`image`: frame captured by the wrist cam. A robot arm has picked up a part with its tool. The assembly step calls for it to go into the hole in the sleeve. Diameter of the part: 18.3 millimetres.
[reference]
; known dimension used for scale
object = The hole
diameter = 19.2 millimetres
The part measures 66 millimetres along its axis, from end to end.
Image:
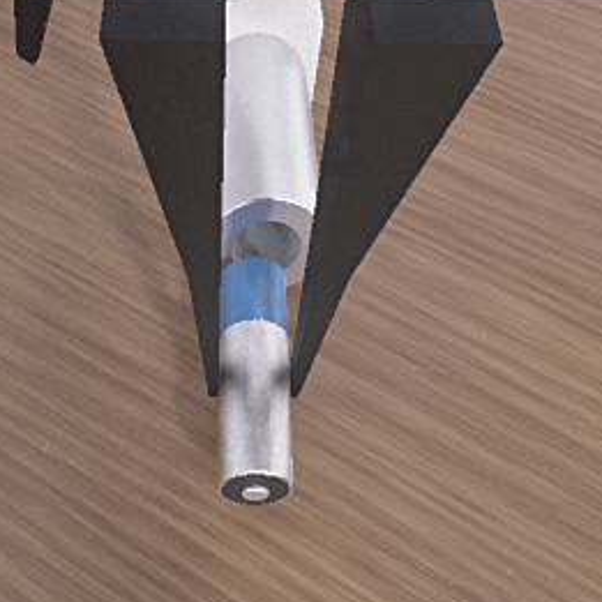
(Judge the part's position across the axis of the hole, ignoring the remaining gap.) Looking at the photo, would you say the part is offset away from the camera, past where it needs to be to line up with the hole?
Yes

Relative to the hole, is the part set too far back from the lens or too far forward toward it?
Too far back from the lens, 6 mm.

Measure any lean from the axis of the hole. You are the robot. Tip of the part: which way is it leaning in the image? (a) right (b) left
a

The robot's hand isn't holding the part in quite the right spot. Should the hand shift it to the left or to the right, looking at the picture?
It should shift it to the right.

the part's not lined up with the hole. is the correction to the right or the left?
to the right
